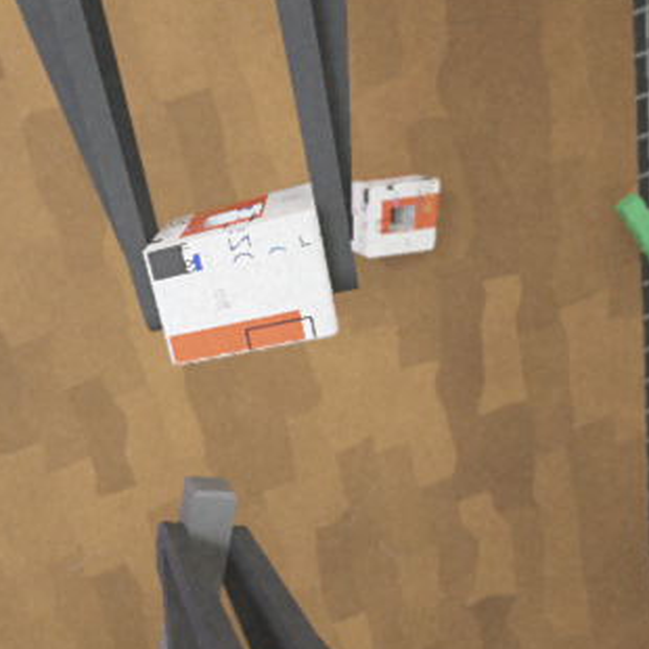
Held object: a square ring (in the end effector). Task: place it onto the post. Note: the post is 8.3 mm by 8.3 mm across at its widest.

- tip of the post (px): [210, 483]
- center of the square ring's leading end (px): [256, 325]
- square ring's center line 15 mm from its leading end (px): [238, 244]
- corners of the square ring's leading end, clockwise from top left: [193, 318], [334, 288], [338, 334], [172, 366]
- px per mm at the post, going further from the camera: 2.0
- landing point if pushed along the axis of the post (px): [230, 484]
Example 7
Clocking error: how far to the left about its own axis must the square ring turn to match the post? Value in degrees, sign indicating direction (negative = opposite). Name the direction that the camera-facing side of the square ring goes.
-20
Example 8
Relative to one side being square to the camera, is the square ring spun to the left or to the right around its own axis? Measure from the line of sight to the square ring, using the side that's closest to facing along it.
left
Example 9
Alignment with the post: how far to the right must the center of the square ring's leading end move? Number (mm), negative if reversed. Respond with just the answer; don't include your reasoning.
-3.6
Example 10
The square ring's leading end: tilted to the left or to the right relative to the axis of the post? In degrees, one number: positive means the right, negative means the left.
20
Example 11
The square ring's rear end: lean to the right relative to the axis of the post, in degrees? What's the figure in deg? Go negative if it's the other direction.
-20
